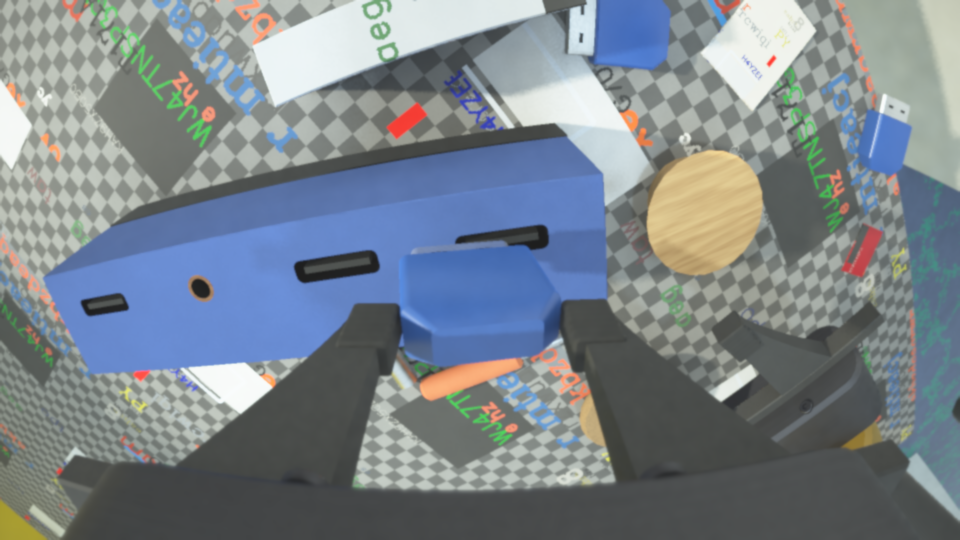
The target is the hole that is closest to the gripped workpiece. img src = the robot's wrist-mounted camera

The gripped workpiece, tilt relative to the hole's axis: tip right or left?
left
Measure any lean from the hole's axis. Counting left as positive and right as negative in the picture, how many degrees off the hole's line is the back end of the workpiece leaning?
-8°
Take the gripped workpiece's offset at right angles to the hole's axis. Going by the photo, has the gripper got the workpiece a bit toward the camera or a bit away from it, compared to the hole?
A bit toward the camera, 1 mm.
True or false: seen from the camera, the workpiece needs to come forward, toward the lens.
False
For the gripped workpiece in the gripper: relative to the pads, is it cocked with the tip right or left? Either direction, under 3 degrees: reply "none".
left
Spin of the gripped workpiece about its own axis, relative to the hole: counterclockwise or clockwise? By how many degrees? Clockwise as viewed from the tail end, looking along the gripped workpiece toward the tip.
clockwise, 7 degrees
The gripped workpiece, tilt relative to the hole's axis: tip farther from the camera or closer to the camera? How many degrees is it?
farther, 1 degree
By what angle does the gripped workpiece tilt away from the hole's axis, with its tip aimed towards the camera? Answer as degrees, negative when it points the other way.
-1
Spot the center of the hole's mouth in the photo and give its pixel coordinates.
(502, 242)
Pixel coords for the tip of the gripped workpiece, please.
(460, 255)
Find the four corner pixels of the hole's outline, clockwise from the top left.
(453, 236), (547, 223), (549, 247), (457, 260)
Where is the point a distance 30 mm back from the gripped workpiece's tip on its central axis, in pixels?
(479, 315)
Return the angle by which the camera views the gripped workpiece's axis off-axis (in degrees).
24 degrees
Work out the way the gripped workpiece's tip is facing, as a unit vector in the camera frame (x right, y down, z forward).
[-0.16, -0.42, 0.89]
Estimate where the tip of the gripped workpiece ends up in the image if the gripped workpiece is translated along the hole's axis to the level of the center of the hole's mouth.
(460, 242)
